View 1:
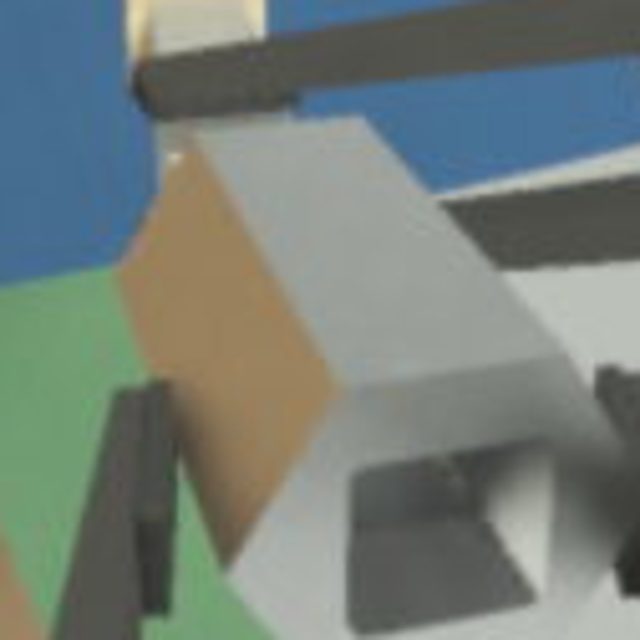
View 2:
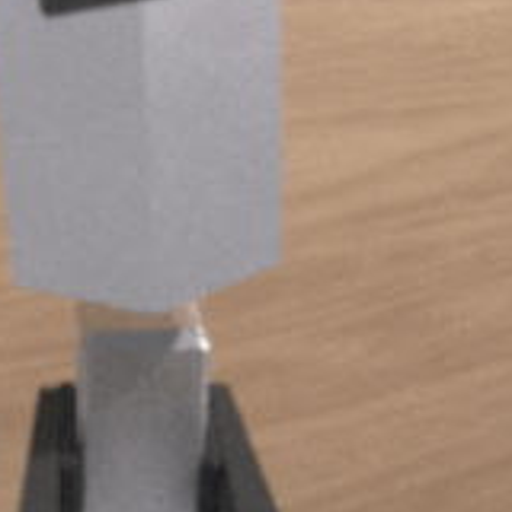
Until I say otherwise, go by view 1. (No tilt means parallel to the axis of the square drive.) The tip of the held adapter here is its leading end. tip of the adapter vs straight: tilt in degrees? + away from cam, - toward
-6°

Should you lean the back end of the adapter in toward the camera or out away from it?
toward

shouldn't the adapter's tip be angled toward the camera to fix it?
no

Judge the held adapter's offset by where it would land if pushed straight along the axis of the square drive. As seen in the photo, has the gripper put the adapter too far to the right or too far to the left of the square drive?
It has put it too far to the right.

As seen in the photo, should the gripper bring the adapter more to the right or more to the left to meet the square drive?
It should bring it more to the left.

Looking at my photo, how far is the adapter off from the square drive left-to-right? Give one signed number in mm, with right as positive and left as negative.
+3 mm

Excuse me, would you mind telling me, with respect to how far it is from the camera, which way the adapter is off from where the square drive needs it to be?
Too far from the camera

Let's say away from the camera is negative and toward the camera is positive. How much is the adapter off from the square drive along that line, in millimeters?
-1 mm

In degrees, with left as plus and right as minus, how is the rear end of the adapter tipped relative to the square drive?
-7°

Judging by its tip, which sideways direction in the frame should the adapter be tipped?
Right

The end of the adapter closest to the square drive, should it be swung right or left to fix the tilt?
It should be swung right.
